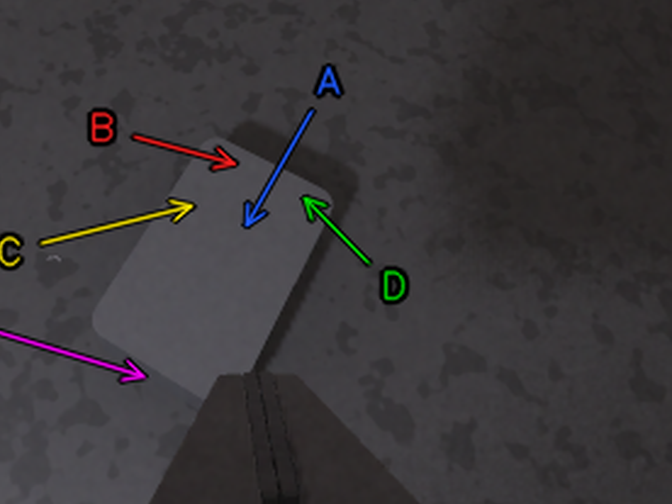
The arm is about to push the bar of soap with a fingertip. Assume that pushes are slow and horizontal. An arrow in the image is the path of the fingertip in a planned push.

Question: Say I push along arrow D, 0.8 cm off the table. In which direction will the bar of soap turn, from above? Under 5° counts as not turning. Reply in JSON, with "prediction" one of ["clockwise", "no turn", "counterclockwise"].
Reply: {"prediction": "counterclockwise"}
